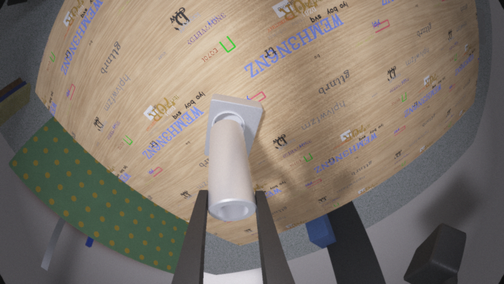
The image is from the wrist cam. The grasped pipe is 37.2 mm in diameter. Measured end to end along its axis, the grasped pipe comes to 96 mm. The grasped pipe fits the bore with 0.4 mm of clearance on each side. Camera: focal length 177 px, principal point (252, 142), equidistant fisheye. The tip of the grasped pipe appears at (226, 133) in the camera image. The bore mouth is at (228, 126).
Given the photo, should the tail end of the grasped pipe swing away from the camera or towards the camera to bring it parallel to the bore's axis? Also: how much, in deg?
Towards, 4°
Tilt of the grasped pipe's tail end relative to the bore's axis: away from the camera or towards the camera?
Away
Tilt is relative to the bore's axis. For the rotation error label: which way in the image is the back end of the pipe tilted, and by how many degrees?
Right, 5°
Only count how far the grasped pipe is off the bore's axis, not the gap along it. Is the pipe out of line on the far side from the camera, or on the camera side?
On the camera side, 14 mm.
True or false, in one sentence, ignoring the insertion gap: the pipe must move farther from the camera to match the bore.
True, it must move farther from the camera.
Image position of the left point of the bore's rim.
(214, 125)
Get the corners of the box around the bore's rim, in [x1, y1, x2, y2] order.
[214, 114, 242, 138]
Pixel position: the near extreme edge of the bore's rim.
(229, 114)
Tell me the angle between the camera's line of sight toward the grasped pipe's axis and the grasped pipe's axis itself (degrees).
38°
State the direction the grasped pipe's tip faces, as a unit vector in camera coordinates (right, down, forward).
[-0.14, -0.65, 0.74]
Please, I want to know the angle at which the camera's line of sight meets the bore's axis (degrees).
32°
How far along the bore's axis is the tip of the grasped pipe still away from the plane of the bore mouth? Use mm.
Hard to tell at this size: probably 31 to 56 mm. A closer look would help.
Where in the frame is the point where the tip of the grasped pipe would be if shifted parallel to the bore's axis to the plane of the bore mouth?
(228, 118)
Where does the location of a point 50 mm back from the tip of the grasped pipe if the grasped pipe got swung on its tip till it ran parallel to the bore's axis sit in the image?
(224, 164)
